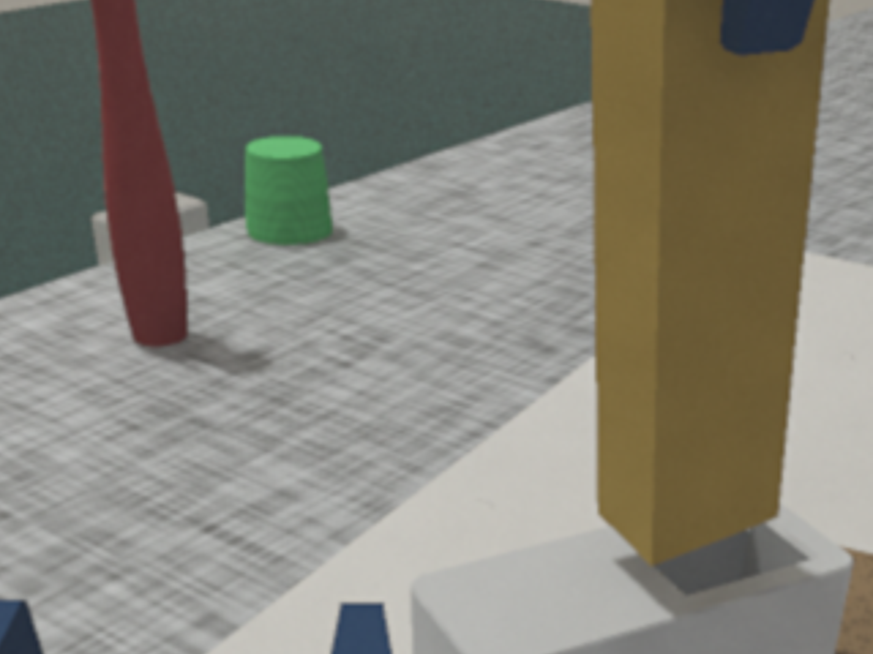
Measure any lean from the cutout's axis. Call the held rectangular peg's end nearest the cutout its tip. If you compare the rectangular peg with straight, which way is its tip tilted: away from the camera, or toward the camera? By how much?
Away from the camera, 5.8 degrees
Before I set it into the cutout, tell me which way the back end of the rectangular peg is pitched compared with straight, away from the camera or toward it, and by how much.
Toward the camera by 5.8°
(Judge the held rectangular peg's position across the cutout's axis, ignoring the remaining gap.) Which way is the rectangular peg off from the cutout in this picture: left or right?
left
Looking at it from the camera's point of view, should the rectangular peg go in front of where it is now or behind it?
behind
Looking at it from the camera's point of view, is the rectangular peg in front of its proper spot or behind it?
front
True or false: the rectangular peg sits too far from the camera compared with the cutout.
False
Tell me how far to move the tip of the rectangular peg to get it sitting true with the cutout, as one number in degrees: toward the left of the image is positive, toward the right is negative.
3.2°
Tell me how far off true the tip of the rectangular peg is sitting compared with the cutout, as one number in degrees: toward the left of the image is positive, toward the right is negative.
-3.2°
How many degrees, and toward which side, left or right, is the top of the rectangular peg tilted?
3.2 degrees, left
